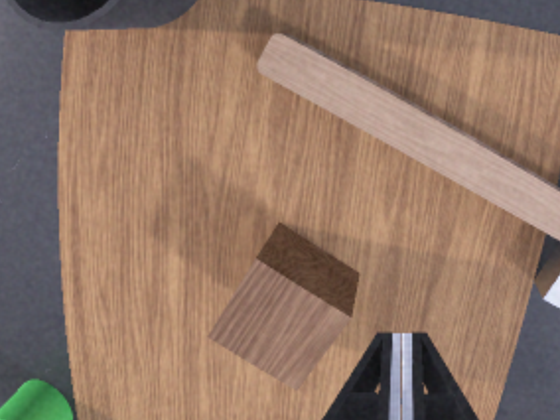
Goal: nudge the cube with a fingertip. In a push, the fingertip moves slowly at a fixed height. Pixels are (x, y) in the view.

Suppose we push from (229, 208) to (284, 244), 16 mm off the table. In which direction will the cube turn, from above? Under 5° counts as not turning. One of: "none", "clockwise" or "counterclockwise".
clockwise
